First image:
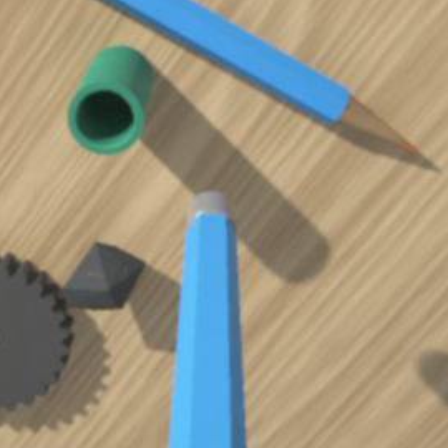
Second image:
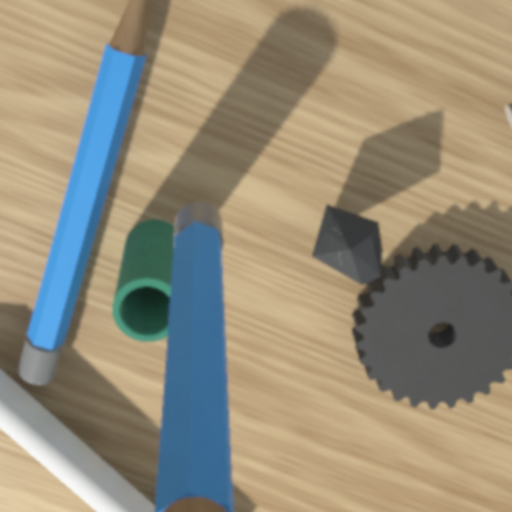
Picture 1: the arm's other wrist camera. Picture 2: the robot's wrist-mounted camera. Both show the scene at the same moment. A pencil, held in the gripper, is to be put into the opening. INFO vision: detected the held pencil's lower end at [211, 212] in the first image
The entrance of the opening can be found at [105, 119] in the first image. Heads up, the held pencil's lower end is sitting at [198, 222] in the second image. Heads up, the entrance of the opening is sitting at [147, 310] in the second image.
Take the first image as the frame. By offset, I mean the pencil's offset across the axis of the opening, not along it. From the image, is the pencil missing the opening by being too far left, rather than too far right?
No
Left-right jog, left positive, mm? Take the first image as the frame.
25.9 mm
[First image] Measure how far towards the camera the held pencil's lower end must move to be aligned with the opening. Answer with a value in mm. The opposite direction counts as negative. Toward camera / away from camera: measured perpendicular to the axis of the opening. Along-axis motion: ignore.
13.4
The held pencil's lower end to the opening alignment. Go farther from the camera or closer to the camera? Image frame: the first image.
Closer
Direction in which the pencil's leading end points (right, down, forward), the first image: [0.00, -0.34, 0.94]
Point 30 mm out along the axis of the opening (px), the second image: [139, 378]
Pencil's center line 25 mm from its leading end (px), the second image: [198, 271]
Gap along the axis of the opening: 10.3 mm
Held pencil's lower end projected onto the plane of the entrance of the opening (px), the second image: [198, 205]
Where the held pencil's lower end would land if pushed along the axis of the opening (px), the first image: [211, 194]
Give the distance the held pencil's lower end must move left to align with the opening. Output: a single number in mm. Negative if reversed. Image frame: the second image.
10.0
